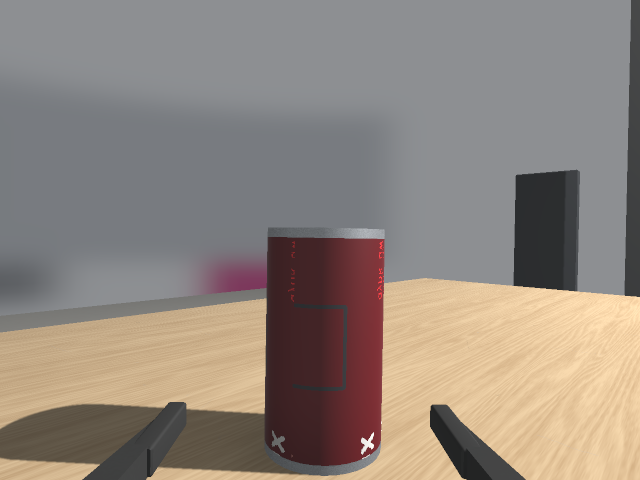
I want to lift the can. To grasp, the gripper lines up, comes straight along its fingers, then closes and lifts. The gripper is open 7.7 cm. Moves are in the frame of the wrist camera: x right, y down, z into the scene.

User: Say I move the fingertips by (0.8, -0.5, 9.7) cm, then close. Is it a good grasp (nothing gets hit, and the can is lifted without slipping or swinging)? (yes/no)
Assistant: yes
